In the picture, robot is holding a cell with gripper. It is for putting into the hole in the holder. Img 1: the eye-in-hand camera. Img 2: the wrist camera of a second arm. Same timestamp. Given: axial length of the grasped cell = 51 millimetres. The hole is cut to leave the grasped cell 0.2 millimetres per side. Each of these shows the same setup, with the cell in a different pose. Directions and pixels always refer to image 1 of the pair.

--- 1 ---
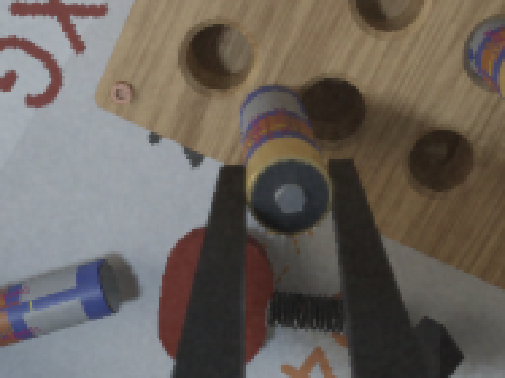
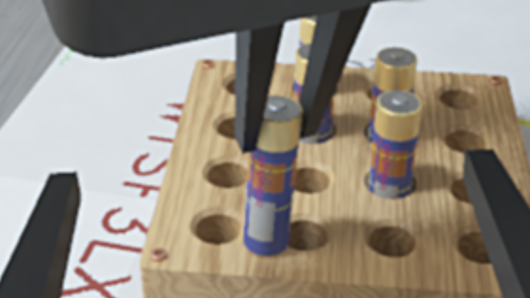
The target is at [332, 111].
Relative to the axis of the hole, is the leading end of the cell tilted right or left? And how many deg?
3° left

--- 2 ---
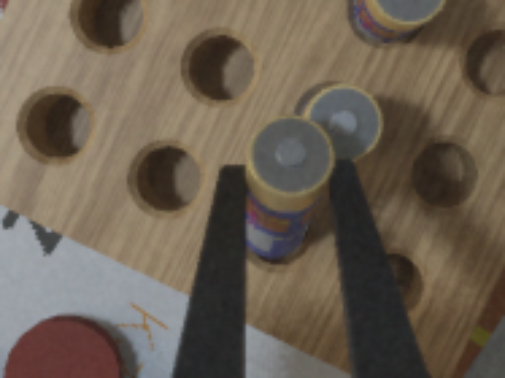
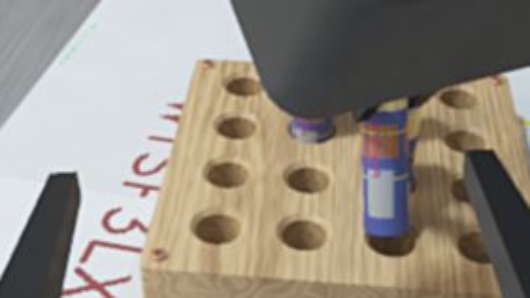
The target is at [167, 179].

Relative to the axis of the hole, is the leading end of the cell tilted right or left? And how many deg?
4° left

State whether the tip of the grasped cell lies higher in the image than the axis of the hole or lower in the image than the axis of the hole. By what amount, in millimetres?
9.9 mm lower

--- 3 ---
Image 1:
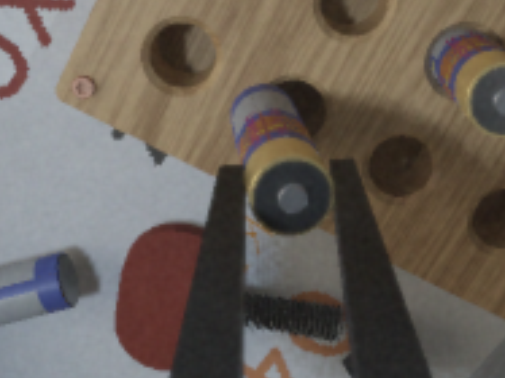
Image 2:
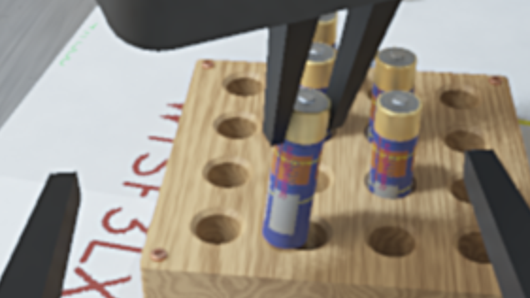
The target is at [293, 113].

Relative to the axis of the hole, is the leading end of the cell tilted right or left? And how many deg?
6° left

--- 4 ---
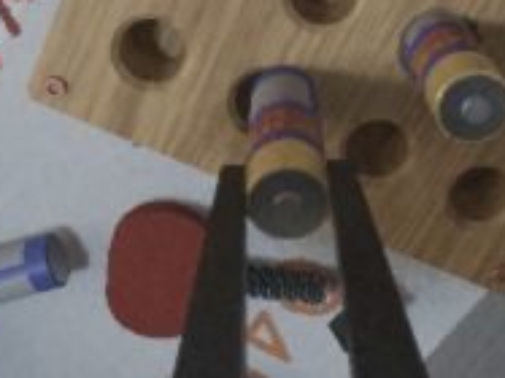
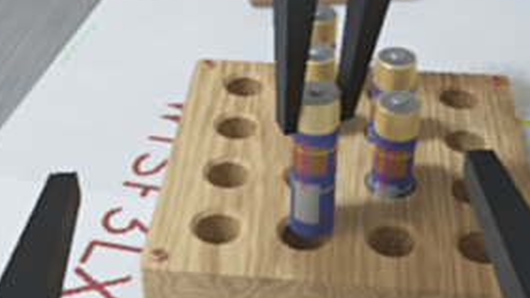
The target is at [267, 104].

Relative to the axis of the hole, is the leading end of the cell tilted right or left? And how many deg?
0°

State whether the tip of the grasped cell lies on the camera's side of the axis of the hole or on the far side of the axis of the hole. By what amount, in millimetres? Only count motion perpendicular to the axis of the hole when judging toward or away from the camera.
2.1 mm to the camera's side

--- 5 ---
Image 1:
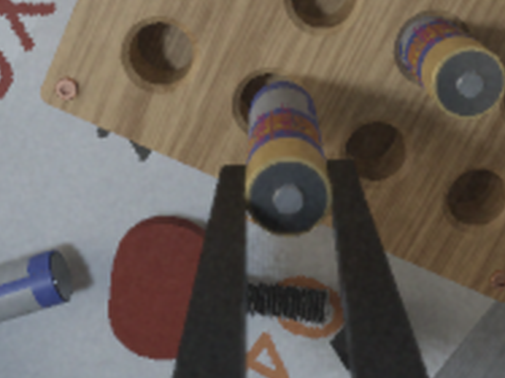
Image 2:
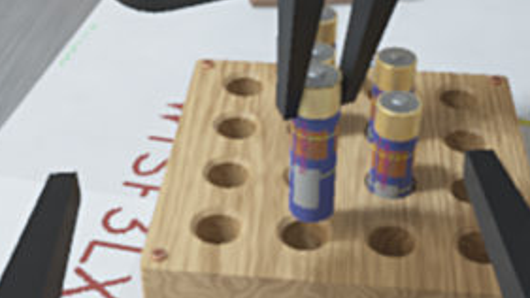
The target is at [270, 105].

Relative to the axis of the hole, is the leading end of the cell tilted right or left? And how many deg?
1° right

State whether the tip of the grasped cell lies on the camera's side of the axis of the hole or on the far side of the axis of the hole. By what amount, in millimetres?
0.6 mm to the camera's side

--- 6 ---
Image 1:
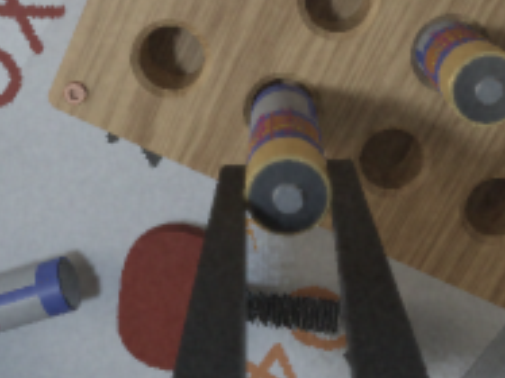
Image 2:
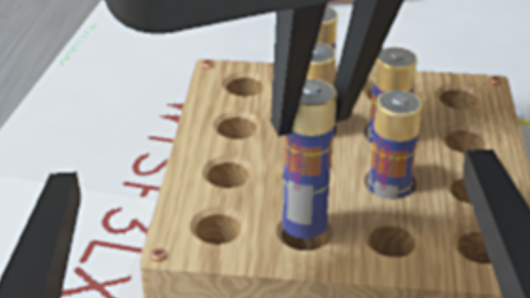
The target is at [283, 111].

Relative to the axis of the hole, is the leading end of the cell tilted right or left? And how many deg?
0°

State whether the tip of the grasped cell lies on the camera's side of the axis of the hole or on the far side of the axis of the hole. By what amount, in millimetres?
0.0 mm
